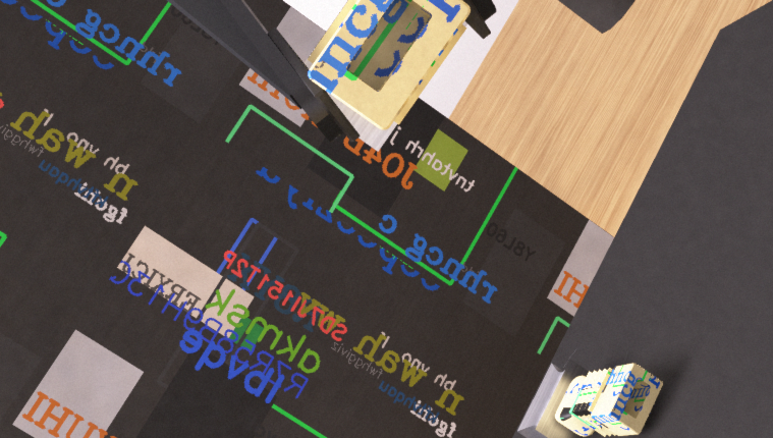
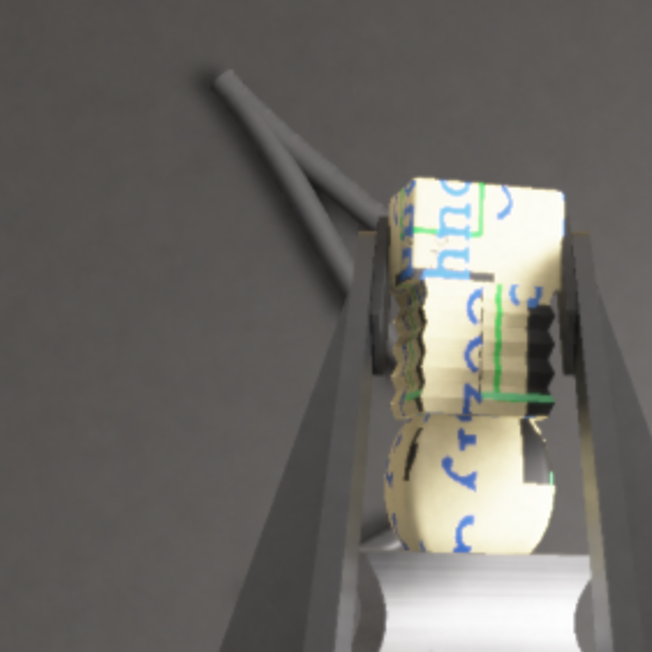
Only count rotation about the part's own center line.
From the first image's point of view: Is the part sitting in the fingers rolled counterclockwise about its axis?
Yes
